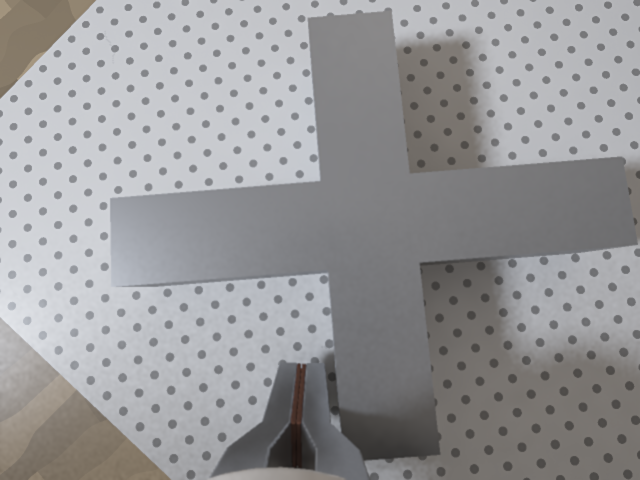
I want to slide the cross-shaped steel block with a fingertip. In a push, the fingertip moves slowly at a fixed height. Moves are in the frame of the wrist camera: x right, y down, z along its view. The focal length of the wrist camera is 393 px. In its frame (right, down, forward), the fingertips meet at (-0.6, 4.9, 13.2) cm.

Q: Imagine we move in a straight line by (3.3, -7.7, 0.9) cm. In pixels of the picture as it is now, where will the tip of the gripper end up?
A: (395, 161)

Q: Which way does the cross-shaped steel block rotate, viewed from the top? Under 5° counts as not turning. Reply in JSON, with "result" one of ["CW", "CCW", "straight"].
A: {"result": "straight"}
